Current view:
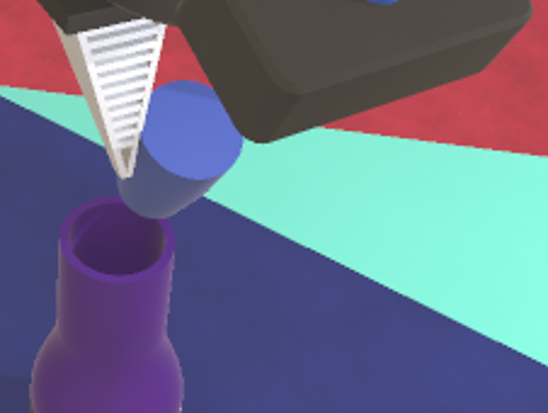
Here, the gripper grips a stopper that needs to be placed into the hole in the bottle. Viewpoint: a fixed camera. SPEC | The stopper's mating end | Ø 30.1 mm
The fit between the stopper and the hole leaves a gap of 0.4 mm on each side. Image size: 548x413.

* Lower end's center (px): (152, 184)
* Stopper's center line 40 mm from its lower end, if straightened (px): (160, 90)
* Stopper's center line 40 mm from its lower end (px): (189, 132)
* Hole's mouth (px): (117, 238)
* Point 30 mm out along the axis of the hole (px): (121, 170)
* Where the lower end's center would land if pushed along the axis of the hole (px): (150, 208)
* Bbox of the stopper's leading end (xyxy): [117, 151, 187, 218]

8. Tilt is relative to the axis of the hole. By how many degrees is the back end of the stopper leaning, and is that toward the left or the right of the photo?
13°, toward the right.
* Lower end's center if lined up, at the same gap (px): (118, 214)
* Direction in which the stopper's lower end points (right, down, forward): [-0.23, 0.46, 0.86]

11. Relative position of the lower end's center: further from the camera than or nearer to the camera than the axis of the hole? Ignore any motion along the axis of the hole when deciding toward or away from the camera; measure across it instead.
Further

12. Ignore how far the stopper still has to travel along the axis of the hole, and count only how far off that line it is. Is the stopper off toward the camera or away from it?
away
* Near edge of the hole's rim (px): (113, 275)

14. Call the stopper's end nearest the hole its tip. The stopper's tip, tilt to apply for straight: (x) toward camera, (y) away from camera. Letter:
x
